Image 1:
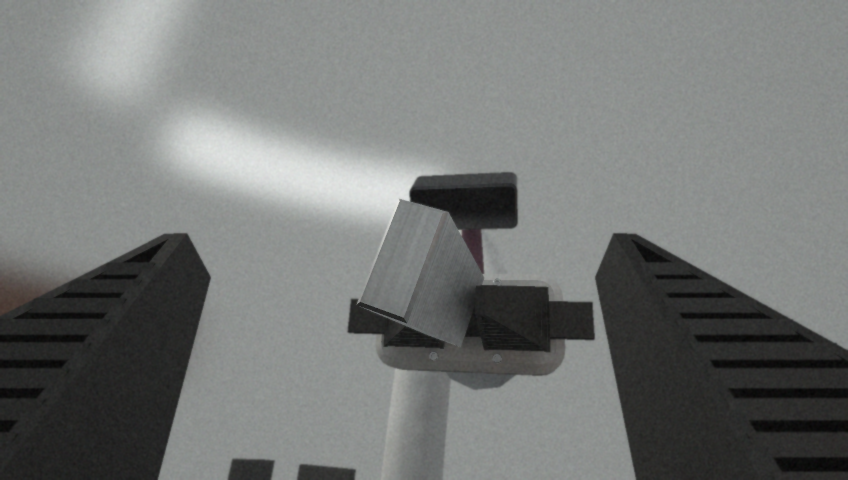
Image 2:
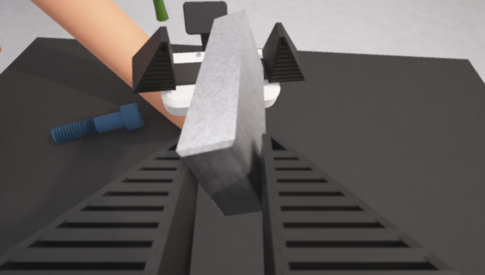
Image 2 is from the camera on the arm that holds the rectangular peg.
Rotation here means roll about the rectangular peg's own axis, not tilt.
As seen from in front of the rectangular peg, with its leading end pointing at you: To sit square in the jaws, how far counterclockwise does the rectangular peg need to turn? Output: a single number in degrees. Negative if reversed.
18

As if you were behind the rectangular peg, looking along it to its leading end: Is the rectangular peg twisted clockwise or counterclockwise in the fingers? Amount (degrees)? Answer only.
18° counterclockwise

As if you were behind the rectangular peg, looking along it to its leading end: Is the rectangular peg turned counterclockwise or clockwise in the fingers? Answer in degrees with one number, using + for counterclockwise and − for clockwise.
18

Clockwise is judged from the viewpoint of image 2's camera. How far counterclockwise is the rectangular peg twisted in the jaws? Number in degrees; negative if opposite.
18
